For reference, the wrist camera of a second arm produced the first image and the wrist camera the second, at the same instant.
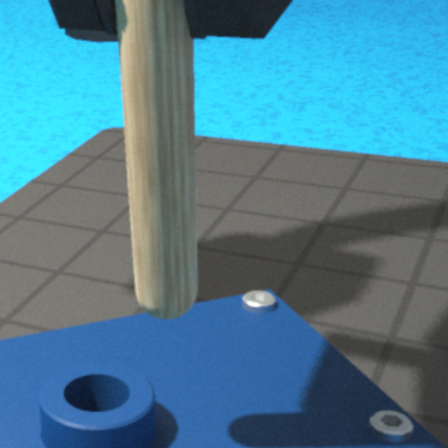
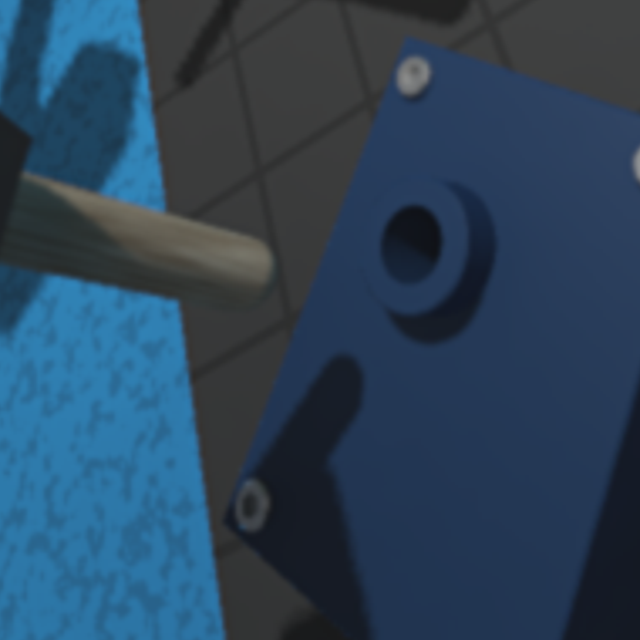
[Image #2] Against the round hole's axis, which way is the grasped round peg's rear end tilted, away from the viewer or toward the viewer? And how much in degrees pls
Away, 4.7°
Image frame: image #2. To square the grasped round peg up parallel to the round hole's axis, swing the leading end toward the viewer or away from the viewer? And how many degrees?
Away, 4.7°
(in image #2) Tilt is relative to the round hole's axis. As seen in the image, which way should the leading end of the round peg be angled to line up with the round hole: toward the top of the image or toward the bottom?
top
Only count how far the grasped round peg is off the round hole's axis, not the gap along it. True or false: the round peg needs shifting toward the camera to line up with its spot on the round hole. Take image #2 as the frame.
True
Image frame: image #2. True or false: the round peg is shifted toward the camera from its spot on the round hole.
False
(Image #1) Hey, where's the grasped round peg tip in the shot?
(167, 312)
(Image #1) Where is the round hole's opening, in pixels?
(96, 392)
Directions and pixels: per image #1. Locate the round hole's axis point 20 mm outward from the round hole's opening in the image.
(93, 275)
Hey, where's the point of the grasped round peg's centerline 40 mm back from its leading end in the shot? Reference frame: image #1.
(155, 30)
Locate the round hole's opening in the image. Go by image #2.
(411, 244)
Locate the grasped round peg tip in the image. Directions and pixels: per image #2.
(267, 281)
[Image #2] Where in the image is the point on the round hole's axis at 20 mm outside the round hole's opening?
(309, 232)
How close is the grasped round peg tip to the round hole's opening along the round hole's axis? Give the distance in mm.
16.1 mm
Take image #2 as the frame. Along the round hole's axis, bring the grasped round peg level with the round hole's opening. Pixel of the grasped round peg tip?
(351, 285)
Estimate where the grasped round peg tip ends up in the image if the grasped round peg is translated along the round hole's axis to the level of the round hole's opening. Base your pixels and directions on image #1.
(165, 407)
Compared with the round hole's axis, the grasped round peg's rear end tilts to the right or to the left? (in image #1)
Left
